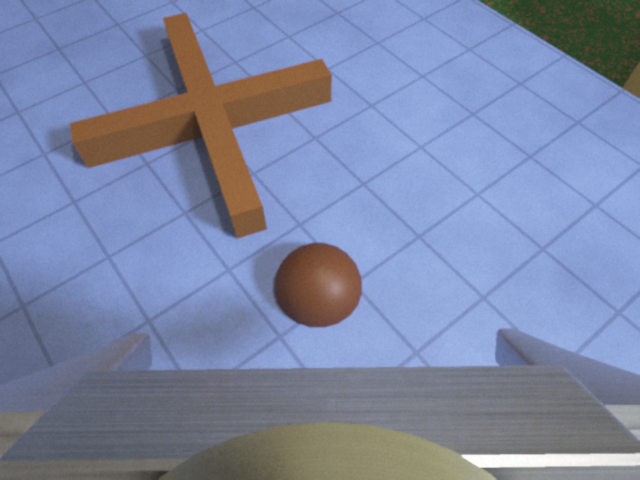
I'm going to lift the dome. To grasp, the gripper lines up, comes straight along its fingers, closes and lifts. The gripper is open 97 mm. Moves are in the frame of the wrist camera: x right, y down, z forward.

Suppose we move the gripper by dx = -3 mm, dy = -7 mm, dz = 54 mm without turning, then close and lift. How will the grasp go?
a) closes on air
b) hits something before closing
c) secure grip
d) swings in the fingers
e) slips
a
